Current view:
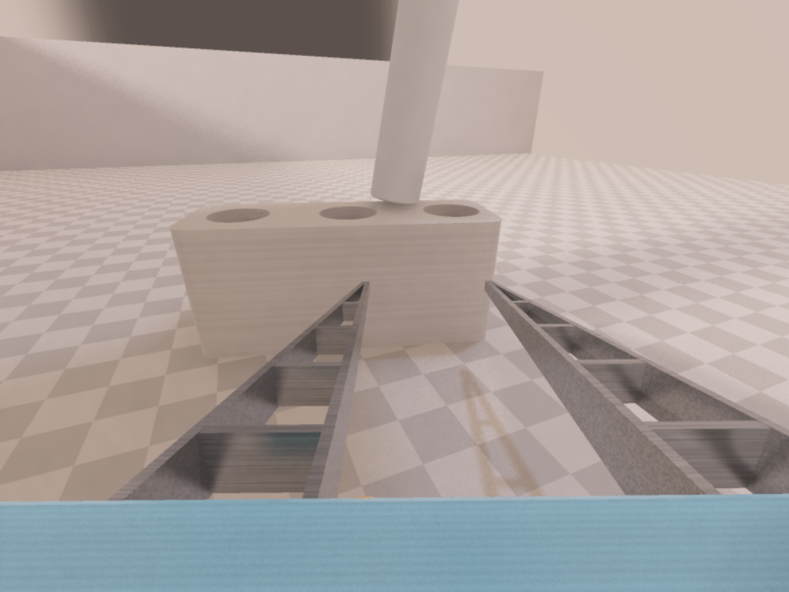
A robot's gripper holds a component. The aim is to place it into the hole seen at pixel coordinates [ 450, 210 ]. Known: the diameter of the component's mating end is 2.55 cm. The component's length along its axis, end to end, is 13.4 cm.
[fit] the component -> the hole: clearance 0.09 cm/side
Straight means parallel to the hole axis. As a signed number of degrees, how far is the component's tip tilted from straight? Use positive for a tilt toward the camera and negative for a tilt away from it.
+3°

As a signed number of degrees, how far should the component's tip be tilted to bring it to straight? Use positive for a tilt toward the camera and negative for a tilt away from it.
-3°

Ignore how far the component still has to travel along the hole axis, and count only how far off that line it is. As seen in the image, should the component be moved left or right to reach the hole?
Right

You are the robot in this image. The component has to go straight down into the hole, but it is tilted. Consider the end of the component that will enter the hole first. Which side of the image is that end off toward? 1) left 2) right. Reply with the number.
1

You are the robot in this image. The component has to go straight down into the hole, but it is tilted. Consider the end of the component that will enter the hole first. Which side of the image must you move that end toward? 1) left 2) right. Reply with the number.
2

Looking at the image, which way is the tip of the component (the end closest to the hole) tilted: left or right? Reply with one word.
left

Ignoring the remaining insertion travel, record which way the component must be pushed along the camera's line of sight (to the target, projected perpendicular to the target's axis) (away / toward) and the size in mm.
Toward, 11.9 mm

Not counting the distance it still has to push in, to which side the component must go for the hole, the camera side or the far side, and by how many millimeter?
To the camera side, 11.9 mm.
